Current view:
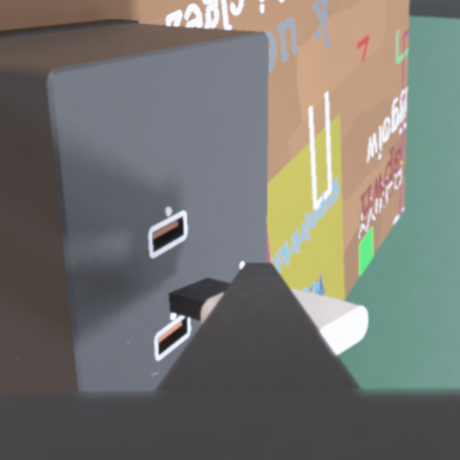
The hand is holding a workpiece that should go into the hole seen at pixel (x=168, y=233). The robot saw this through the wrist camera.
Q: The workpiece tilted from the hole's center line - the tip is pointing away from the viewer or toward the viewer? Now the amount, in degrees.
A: Away, 13°
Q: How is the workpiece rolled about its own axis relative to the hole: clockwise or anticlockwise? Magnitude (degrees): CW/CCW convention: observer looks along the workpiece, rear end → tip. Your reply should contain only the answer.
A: Clockwise, 3°
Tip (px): (188, 294)
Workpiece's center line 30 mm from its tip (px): (300, 323)
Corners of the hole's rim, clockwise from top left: (151, 232), (183, 215), (184, 235), (152, 253)
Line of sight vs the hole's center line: 58°
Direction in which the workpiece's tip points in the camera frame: [-0.79, -0.14, 0.59]
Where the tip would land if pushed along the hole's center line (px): (157, 287)
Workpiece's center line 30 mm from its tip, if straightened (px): (316, 325)
